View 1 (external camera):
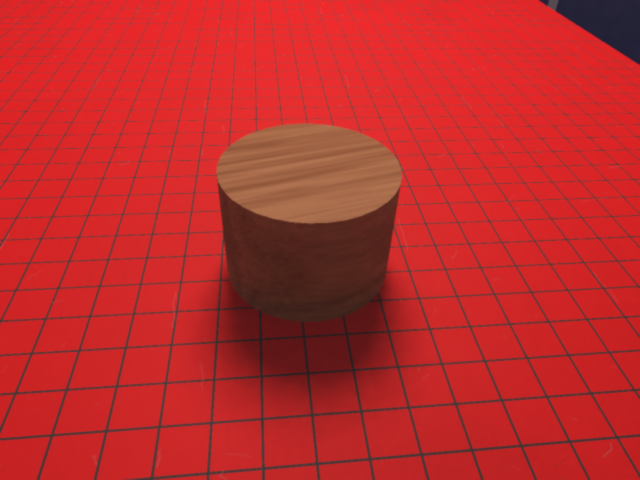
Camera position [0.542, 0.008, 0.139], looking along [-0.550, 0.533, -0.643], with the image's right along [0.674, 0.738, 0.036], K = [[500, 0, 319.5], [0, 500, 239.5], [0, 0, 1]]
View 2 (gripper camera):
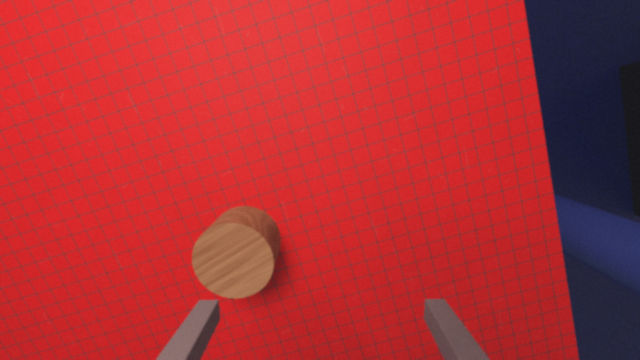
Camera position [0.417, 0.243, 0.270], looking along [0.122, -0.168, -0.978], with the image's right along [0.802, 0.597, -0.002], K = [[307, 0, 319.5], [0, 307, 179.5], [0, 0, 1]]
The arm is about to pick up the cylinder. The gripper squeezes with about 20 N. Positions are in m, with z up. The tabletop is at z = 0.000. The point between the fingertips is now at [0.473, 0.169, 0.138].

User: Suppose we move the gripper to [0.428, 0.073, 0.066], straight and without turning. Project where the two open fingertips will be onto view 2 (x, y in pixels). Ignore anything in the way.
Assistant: [129, 310] and [261, 309]

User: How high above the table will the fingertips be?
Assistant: 0.066 m

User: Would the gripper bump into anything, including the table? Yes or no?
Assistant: No

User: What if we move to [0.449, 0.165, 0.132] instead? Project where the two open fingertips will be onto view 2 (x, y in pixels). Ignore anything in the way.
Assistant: [179, 283] and [378, 282]

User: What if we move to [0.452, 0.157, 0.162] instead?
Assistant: [141, 341] and [385, 340]

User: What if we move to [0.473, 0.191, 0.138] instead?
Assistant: [244, 276] and [454, 275]

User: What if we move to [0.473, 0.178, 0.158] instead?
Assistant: [215, 324] and [454, 324]

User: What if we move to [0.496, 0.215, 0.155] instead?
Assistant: [313, 288] and [553, 287]

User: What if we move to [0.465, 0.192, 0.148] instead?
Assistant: [225, 278] and [452, 277]
